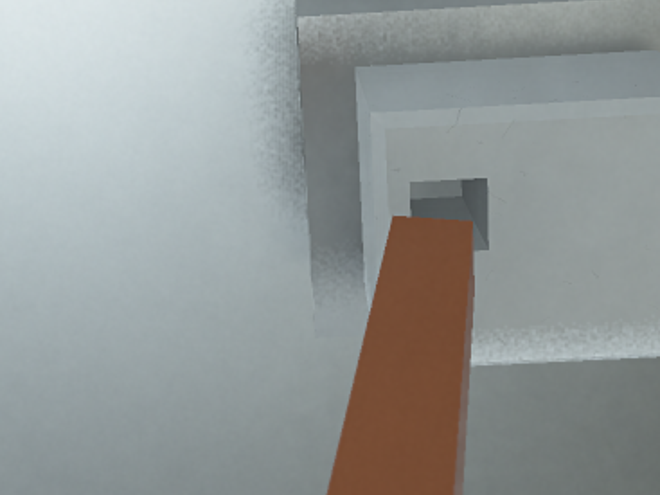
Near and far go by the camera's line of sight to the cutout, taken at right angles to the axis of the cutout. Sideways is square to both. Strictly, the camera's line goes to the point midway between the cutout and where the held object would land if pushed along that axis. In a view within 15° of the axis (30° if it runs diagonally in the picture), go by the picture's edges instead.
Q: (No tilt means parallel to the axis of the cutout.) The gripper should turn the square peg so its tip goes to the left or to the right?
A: So the tip goes to the left.
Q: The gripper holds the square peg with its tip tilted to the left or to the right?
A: The tip is tilted to the right.
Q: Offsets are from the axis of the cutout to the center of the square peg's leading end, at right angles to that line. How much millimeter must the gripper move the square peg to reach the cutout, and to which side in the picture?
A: 4 mm to the right
